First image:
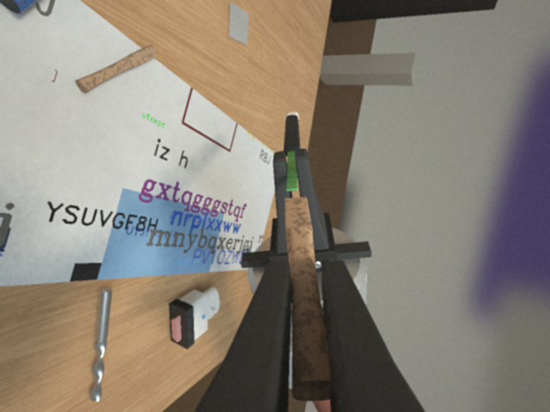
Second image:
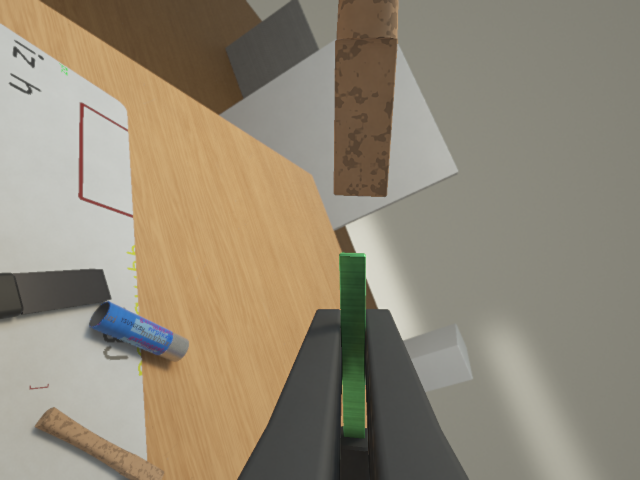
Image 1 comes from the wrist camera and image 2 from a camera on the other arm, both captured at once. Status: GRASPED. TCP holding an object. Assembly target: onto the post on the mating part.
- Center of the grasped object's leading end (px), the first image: [295, 203]
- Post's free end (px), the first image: [291, 190]
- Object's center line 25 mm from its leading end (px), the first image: [299, 236]
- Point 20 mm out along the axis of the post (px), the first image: [291, 212]
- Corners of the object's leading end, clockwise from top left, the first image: [284, 198], [306, 196], [307, 207], [285, 209]
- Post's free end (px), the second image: [352, 253]
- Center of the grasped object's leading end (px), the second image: [360, 193]
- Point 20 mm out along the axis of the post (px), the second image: [351, 153]
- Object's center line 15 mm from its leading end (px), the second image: [364, 108]
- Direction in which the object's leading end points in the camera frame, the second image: [0.00, 0.93, 0.37]
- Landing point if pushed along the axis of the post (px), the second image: [360, 253]
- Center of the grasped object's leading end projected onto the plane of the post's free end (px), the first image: [295, 189]
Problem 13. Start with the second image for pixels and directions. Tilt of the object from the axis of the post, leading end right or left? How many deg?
Left, 2°
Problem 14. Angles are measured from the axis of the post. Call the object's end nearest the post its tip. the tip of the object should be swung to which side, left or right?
right
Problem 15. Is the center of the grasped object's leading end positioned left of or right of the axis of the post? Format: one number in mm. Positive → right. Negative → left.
1.7
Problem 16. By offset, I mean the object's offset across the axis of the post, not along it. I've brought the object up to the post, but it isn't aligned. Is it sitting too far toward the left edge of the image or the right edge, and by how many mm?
The right edge, 1.7 mm
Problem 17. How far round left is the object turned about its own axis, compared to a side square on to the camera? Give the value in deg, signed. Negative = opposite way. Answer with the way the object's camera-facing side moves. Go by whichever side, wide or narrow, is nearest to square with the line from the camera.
3
